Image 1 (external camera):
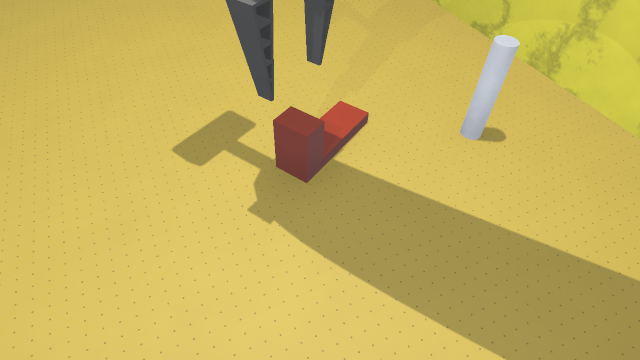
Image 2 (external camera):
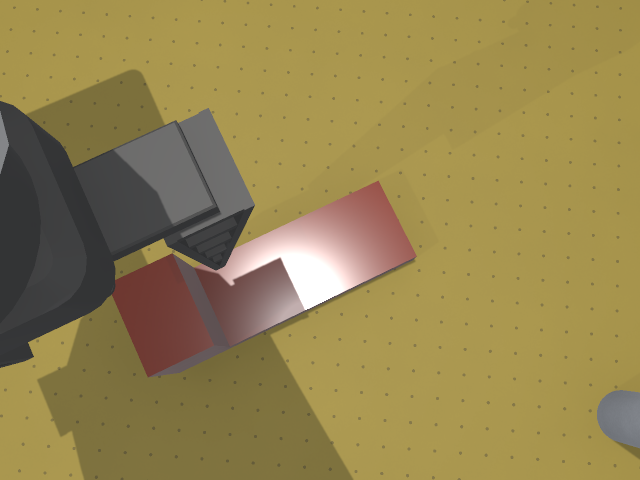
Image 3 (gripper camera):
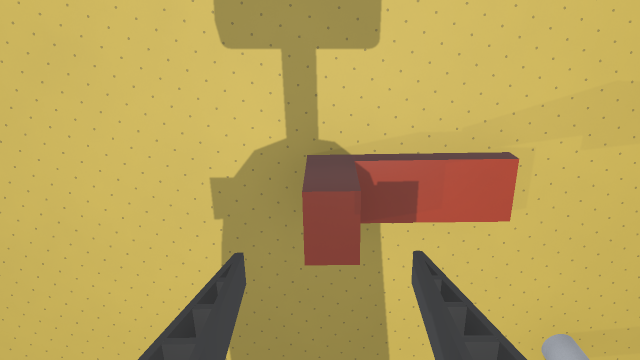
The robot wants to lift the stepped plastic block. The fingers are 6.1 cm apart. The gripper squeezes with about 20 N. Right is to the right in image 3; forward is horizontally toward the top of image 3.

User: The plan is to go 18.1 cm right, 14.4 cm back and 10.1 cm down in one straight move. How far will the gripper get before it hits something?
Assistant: About 17.8 cm
